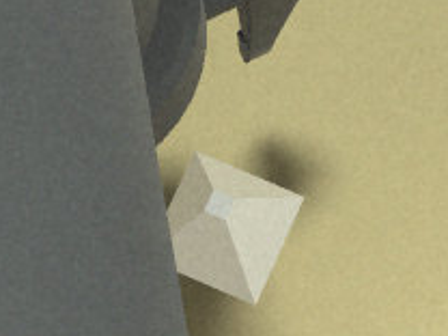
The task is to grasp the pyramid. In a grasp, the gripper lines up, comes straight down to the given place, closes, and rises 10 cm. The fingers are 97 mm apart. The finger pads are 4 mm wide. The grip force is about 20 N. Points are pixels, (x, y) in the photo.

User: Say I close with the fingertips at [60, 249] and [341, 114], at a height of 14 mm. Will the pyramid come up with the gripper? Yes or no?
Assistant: No
